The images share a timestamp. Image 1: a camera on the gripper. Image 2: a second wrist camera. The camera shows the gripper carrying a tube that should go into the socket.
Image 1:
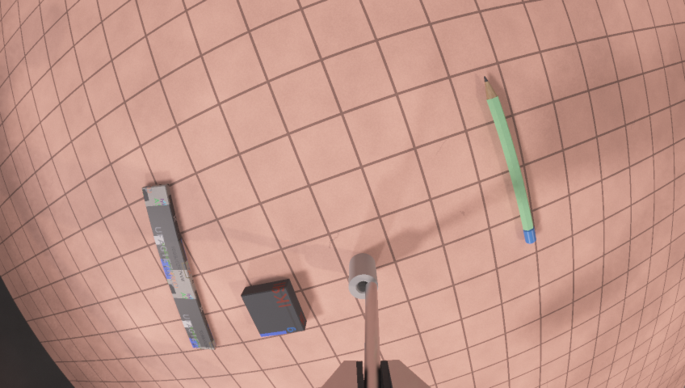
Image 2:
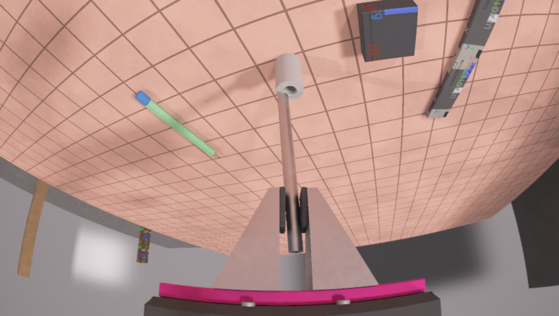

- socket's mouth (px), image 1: (363,287)
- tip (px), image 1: (371,286)
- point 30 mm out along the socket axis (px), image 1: (365,320)
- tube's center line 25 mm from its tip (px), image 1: (371,314)
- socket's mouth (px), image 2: (289,91)
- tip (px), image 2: (282,96)
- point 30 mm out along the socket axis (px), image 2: (292,133)
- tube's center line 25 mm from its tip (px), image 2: (286,131)
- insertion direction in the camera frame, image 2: [-0.02, -0.87, 0.49]
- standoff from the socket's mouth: 3 mm
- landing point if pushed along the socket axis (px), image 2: (282,93)
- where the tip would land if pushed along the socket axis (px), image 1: (371,284)
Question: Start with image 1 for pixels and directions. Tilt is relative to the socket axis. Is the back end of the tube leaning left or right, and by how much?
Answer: Left, 2°
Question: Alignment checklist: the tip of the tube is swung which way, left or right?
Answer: right
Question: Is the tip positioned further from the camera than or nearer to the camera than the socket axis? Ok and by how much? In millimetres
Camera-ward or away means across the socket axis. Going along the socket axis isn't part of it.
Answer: 1 mm nearer
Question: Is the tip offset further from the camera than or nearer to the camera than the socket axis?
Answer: nearer
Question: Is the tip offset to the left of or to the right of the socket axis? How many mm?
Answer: 4 mm right
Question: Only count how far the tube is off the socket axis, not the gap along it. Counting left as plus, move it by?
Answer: 4 mm
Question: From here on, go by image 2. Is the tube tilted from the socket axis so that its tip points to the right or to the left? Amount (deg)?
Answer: 2° left
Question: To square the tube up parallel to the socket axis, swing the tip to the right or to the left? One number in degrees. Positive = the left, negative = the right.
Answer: -2
